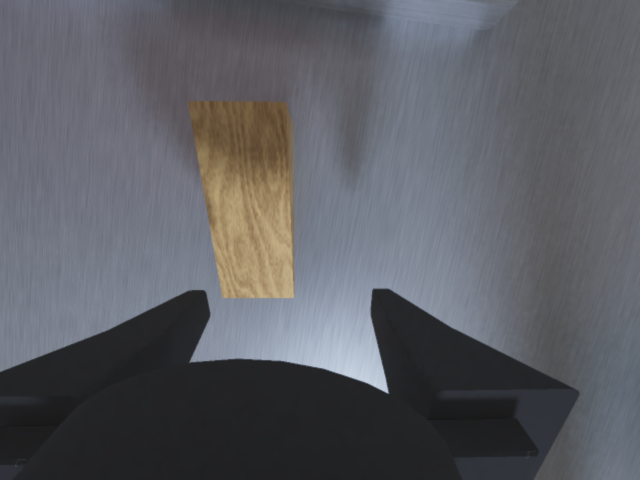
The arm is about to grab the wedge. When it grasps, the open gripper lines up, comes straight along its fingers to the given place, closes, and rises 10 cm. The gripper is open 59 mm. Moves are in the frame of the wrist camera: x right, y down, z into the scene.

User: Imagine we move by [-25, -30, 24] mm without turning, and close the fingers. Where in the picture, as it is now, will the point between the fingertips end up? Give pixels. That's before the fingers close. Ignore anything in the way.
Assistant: [241, 222]

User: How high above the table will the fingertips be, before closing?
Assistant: 8 mm

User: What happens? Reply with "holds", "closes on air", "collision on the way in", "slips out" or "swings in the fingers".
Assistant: holds

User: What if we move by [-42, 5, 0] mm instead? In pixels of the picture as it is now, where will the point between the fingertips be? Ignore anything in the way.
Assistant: [173, 315]

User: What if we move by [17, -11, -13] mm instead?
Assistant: [341, 277]

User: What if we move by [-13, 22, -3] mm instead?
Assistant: [252, 368]

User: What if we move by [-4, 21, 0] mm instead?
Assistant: [279, 360]

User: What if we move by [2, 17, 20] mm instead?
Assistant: [299, 329]
